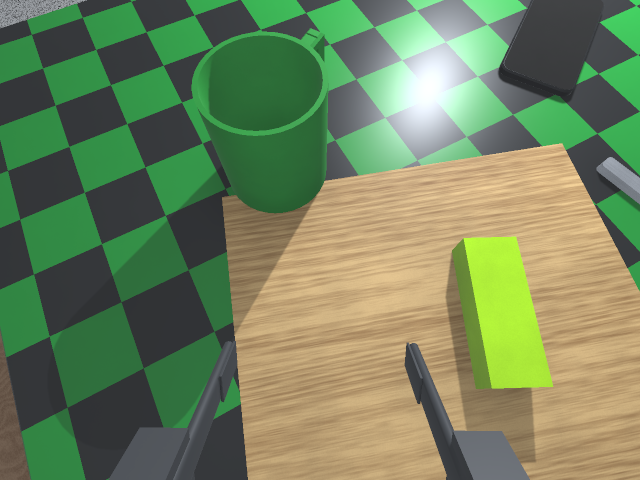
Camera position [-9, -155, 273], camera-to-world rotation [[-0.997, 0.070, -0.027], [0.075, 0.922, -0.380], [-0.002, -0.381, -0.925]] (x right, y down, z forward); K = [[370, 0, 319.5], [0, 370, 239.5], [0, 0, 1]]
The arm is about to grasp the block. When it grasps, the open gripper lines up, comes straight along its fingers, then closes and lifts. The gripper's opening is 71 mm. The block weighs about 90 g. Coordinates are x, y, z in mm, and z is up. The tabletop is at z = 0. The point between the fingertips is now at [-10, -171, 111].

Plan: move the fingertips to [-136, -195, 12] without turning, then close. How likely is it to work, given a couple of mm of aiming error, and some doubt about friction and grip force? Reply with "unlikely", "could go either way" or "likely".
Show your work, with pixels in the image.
Open fingertips: [446, 316] and [548, 317]
Their height above the table: 12 mm
Way in: clear.
The fingers overlap it by 22 mm from their tips.
Width at the pads: 38 mm
Once gripped, the pads press on it head-on.
Weight: about 90 g
Center of mass: [496, 310]
The pads can hold that.
Answer: likely

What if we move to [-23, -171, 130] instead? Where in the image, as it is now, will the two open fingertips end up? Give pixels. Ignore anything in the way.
[260, 344] and [450, 346]

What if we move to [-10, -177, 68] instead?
[253, 348] and [386, 349]

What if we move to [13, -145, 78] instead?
[202, 417] and [351, 419]

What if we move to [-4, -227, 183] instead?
[166, 134] and [404, 136]
